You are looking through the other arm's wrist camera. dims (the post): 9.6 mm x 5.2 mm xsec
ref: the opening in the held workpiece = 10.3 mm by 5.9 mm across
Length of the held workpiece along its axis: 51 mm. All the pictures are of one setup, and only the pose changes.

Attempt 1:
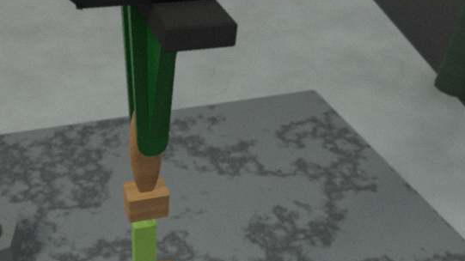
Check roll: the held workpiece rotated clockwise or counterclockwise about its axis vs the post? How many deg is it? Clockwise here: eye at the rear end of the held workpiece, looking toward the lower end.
0°
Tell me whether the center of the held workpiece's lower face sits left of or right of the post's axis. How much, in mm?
right, 0.6 mm
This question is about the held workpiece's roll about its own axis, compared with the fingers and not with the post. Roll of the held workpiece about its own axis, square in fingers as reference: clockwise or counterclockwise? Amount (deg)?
0°
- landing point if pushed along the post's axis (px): (145, 224)

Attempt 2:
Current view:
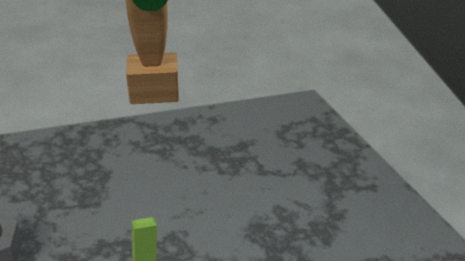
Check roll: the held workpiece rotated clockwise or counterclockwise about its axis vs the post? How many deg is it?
clockwise, 15°
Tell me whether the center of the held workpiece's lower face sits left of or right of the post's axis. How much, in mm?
right, 3.4 mm
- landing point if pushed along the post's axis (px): (152, 227)

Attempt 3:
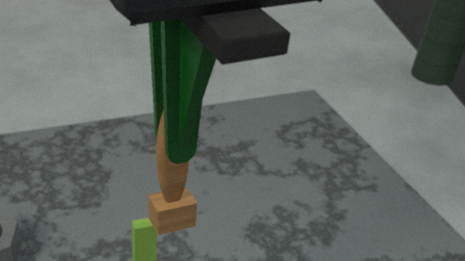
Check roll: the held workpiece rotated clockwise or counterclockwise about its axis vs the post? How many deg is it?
counterclockwise, 5°
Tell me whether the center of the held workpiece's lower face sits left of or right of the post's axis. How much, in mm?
right, 11.4 mm
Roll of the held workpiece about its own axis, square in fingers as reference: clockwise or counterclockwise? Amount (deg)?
0°
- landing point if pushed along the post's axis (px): (171, 233)

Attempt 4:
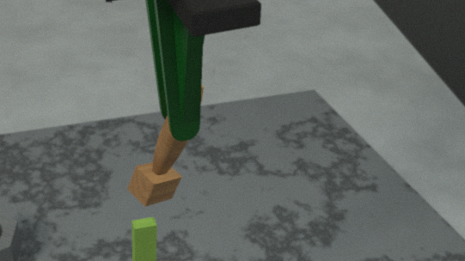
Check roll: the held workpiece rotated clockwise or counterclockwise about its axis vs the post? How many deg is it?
counterclockwise, 27°
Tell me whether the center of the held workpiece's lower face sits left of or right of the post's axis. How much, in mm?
right, 2.2 mm
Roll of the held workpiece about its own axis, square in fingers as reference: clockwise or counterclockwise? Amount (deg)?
counterclockwise, 27°
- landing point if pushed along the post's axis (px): (149, 215)

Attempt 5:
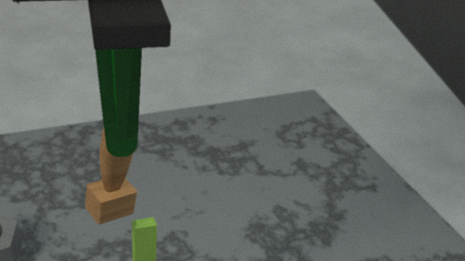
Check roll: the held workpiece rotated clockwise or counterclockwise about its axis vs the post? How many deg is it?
counterclockwise, 19°
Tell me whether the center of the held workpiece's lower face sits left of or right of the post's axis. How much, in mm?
left, 14.1 mm
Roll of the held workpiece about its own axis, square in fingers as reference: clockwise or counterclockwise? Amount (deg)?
counterclockwise, 25°
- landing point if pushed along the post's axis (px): (110, 226)
